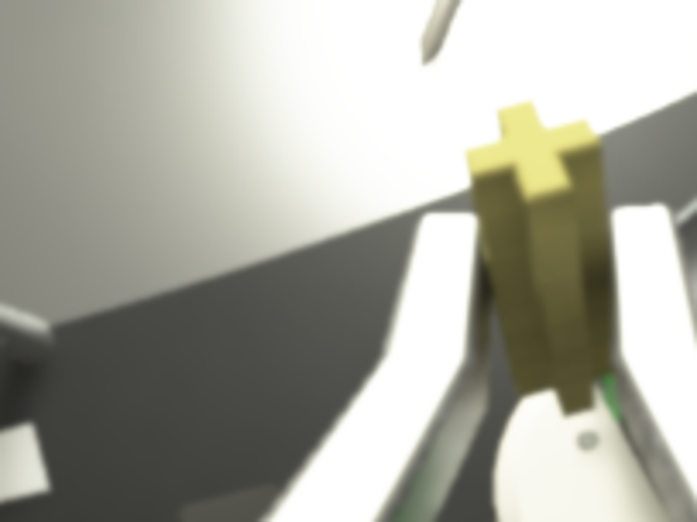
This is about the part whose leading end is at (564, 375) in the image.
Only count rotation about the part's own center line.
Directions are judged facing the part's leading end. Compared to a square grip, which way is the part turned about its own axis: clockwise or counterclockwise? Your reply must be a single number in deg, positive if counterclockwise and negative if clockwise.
-17
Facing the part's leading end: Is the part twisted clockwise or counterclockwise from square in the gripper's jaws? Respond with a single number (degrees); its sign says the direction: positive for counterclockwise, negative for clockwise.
-17
